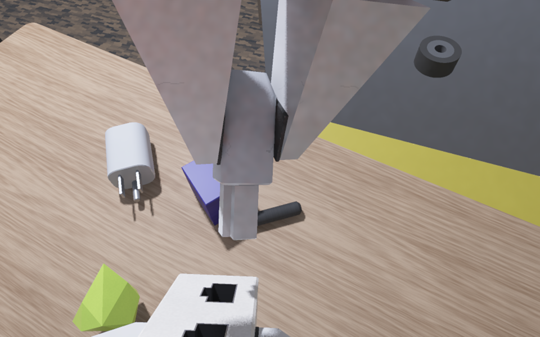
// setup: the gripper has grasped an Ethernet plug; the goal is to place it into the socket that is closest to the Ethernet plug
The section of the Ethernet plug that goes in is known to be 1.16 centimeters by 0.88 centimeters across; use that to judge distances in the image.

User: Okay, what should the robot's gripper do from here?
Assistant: Twist the Ethernet plug 20° clockwise, as seen from its rear end. Shift the Ethernet plug 4.4 mm left and 3.9 mm away from the camera. Then slide it straight in.
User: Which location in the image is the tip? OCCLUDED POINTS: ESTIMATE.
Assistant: (239, 233)
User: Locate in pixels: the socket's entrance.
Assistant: (222, 292)
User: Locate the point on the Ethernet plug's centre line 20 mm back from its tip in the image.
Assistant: (242, 163)
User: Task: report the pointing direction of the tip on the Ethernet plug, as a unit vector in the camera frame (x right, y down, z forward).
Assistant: [-0.04, 1.00, 0.09]
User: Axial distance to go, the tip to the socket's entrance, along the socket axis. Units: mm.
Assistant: 19.1 mm
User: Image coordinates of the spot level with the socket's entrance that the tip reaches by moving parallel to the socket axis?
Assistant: (237, 298)
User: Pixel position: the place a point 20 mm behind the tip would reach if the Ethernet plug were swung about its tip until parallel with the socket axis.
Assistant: (242, 163)
